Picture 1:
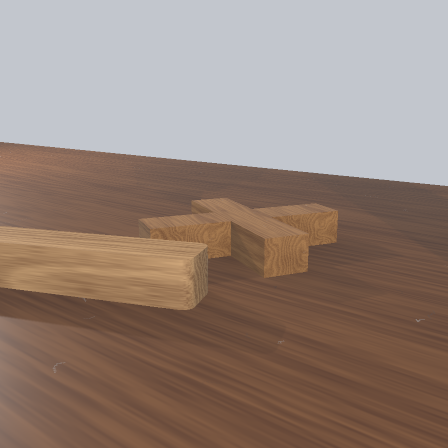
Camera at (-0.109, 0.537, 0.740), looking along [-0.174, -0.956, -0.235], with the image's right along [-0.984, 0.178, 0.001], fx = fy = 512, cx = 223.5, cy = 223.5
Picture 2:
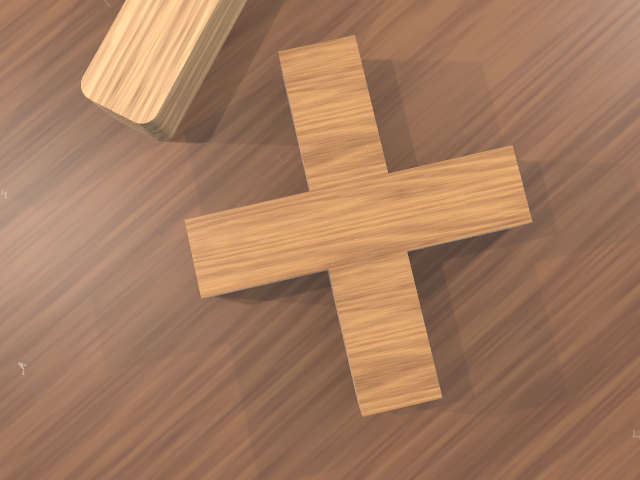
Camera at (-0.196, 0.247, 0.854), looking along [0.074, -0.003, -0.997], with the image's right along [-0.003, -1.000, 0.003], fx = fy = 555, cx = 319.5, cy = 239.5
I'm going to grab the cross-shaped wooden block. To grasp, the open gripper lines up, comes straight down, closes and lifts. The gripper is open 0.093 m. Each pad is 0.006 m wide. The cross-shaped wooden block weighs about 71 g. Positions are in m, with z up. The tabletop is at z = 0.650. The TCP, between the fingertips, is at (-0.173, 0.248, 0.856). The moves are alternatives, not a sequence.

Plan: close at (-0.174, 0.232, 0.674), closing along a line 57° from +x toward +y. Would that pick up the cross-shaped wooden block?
No.

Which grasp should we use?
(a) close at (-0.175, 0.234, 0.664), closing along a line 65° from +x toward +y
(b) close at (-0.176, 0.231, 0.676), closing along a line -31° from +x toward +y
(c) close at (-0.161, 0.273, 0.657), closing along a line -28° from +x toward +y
(a)
